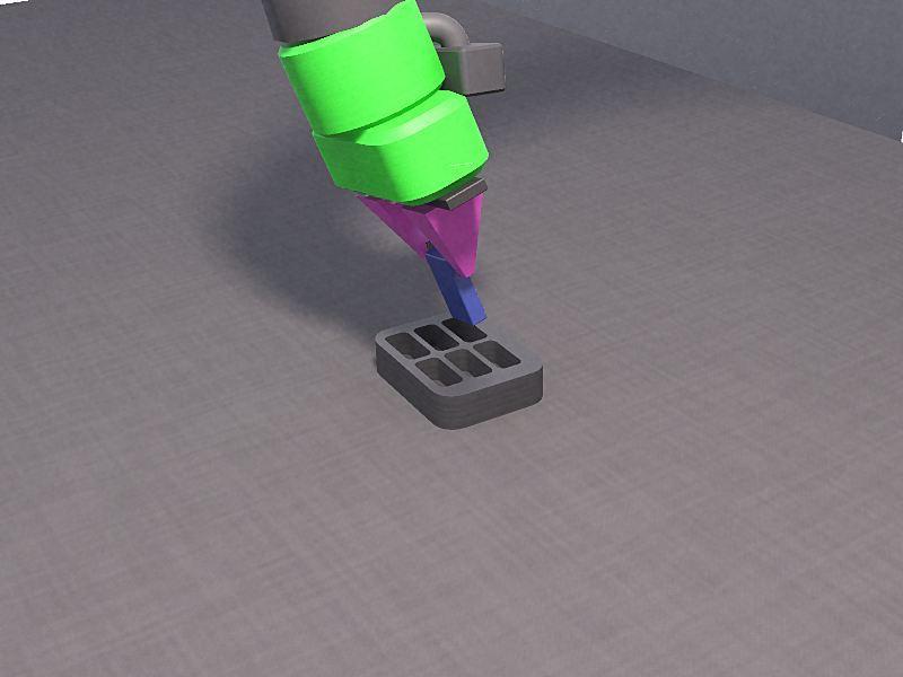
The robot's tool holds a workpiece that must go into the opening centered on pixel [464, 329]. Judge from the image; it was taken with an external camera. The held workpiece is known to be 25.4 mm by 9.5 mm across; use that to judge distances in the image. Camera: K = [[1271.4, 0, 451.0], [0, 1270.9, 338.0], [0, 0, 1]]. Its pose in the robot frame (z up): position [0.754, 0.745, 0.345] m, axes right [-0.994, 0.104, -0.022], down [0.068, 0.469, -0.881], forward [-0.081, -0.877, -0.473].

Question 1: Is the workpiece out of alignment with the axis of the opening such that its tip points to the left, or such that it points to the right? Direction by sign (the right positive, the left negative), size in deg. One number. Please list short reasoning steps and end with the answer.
Tip at (469, 317)
30 mm back along its center line: (448, 269)
If it were straight, that would be at (468, 266)
The difference has a component of 20.3 px to the left
At about 1.91 px/mm, that's 20.3 / 1.91 = 10.6 mm
Its top leans asin(10.6 / 30) = 21° that way, so its tip points to the right
=> 21
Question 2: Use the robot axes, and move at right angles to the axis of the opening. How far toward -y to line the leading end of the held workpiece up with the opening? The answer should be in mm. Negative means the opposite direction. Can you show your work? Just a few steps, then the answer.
Move to the right ≈ -3.1 mm, along [-0.99, 0.11, 0.00]
Move further from the camera ≈ 11.2 mm, along [-0.11, -0.99, 0.00]
y: -3.1 × 0.11 + 11.2 × -0.99 = -11.4 mm
=> 11.4
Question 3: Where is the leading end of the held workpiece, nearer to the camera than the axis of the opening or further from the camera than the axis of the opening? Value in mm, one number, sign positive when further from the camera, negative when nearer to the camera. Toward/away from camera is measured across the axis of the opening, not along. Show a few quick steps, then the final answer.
Tip at (469, 317), opening at (464, 329)
Gap along the axis ≈ 12.8 mm
Pushed straight in, it lands at (470, 338)
Its miss has a component of 9.7 px nearer to the camera
Scale that way ≈ 0.86 px/mm
Offset = 9.7 / 0.86 = 11.3 mm
=> -11.3
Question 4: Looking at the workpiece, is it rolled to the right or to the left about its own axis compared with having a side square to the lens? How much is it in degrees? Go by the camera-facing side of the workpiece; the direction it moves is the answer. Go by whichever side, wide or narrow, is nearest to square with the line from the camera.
Right, 21 degrees
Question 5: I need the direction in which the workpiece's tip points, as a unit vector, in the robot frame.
[-0.35, 0.09, -0.93]
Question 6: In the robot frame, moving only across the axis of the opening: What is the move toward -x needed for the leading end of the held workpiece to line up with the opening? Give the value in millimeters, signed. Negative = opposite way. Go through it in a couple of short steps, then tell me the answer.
Move to the right ≈ -3.1 mm, along [-0.99, 0.11, 0.00]
Move further from the camera ≈ 11.2 mm, along [-0.11, -0.99, 0.00]
x: -3.1 × -0.99 + 11.2 × -0.11 = 1.8 mm
=> -1.8
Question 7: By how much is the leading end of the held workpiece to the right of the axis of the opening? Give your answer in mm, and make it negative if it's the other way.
3.1
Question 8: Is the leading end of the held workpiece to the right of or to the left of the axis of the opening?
Right
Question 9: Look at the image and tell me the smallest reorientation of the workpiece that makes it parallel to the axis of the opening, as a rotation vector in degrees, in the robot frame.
[-5, -20, 0]
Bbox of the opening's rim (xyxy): [439, 315, 489, 343]
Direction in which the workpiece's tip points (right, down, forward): [0.37, 0.84, 0.39]
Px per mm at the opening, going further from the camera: 0.9
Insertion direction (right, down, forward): [0.02, 0.88, 0.47]
